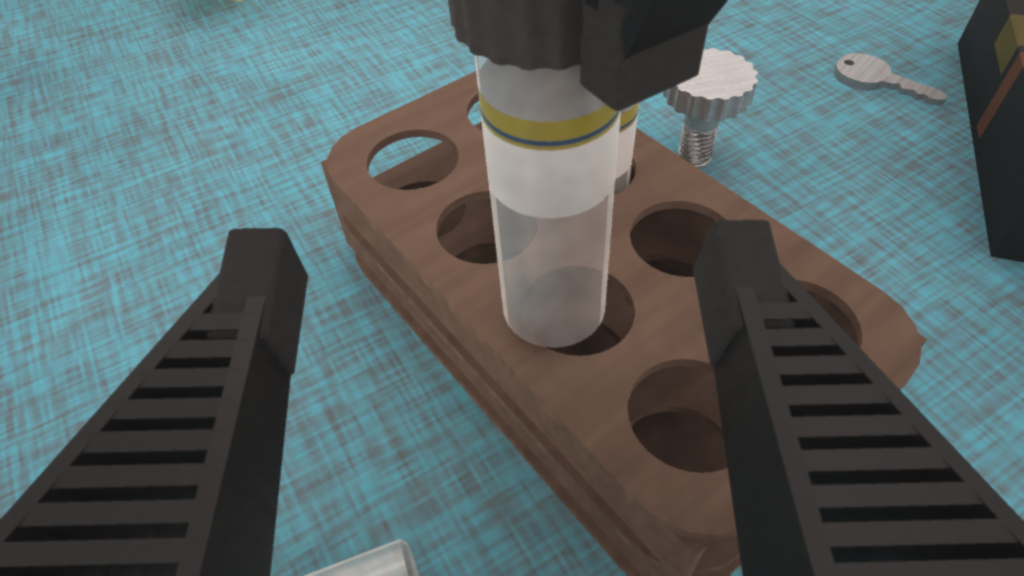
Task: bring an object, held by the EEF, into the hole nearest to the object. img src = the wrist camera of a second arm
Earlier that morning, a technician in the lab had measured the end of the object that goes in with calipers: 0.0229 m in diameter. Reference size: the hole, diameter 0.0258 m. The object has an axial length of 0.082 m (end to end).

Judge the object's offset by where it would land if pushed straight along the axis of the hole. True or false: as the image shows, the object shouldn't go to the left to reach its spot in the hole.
True
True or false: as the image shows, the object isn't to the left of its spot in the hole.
False
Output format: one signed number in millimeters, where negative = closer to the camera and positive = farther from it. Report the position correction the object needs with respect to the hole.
0.9
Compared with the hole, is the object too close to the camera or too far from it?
Too close
